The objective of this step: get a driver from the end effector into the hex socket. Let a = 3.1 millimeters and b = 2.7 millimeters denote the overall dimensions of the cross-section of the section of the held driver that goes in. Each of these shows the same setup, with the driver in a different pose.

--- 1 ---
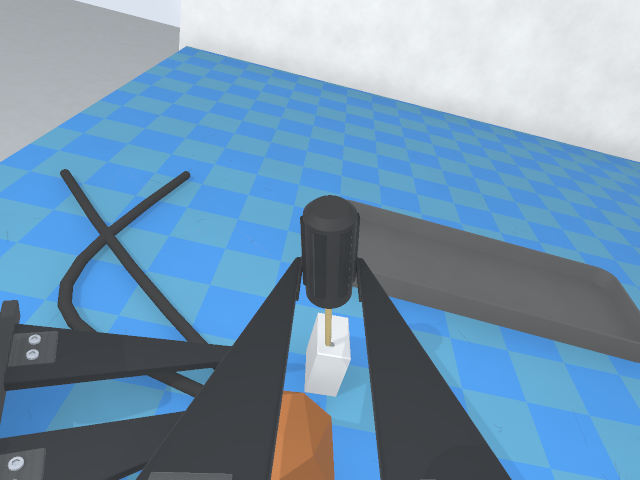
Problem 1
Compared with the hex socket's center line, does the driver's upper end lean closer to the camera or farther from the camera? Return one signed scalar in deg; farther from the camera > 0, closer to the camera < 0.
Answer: -12
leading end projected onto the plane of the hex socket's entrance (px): [327, 345]

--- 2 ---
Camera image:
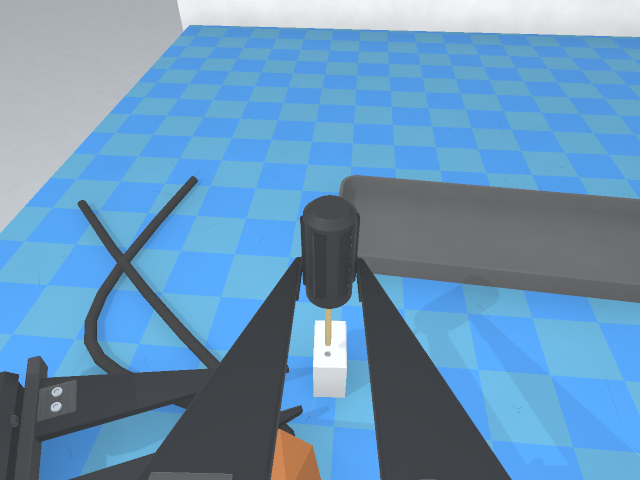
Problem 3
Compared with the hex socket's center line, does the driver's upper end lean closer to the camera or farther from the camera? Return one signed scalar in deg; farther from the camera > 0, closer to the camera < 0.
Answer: 0
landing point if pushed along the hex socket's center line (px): [327, 353]

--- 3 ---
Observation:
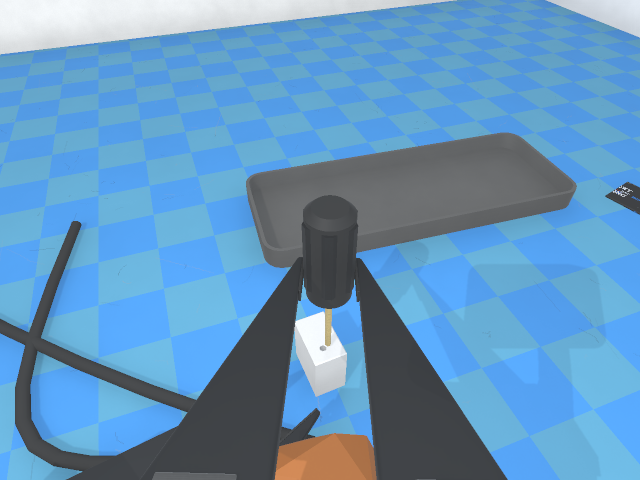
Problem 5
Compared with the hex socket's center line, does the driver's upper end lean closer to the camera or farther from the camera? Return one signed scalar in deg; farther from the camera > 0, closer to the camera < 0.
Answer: 0
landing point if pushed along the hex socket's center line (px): [328, 345]

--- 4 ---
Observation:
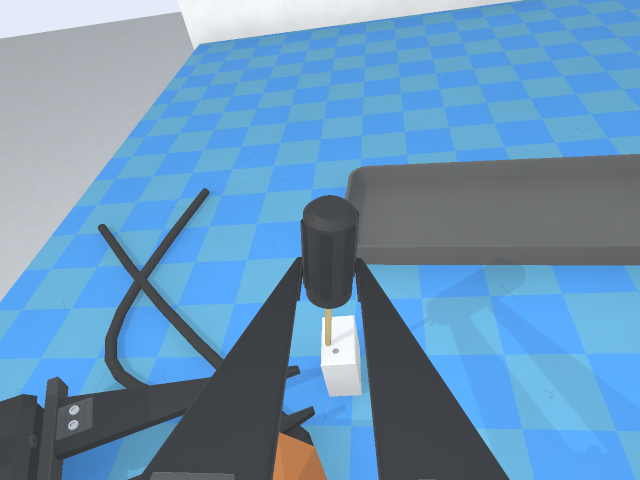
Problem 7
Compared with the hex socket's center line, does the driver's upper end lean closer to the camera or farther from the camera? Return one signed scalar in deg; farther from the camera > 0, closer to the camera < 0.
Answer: -2
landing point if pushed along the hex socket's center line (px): [328, 344]

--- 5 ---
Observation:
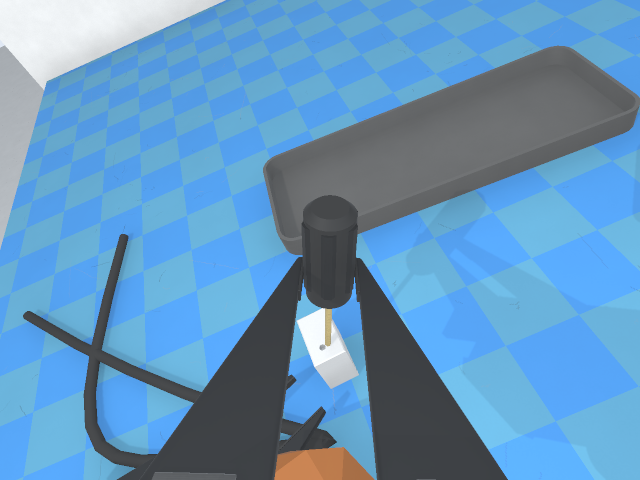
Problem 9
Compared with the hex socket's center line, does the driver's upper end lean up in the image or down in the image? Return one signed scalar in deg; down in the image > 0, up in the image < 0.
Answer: -8
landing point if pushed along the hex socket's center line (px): [328, 344]

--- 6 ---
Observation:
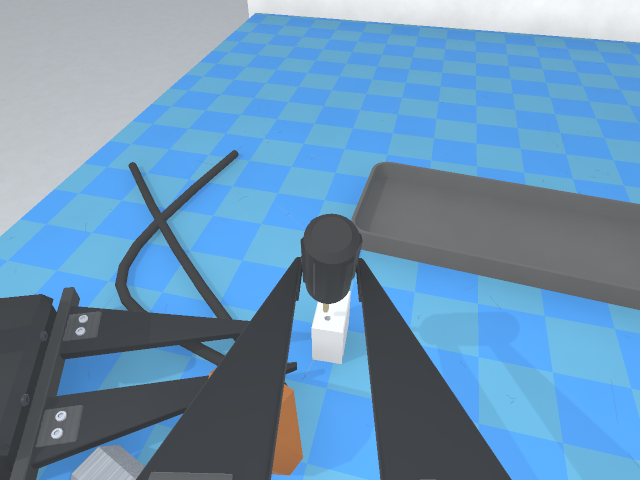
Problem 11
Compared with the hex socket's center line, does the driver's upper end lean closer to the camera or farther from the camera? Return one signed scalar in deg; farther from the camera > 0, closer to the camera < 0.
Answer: -20
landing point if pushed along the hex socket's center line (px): [325, 317]

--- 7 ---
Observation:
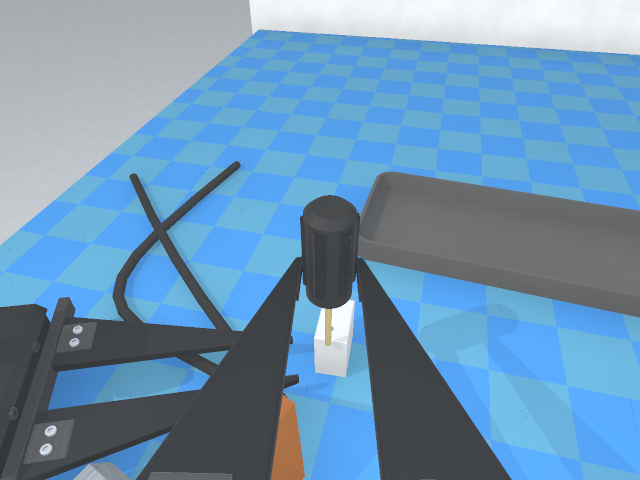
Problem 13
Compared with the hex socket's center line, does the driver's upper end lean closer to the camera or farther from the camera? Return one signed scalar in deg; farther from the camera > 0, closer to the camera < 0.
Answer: -2
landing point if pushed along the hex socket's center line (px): [327, 344]

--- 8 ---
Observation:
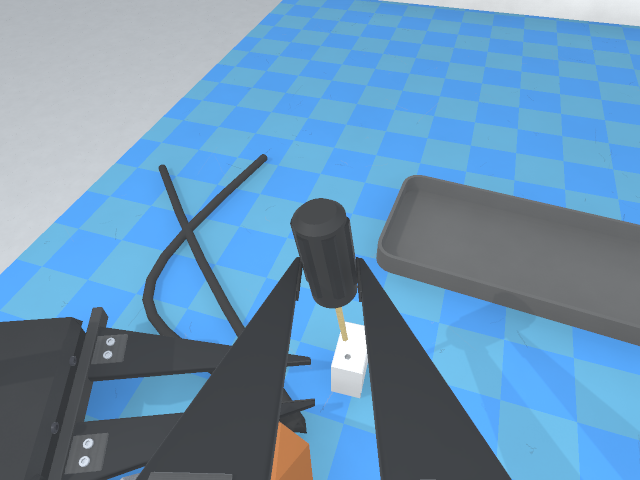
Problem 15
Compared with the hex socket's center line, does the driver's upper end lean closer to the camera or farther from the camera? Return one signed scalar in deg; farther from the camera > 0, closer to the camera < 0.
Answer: 1
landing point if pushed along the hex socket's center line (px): [344, 357]
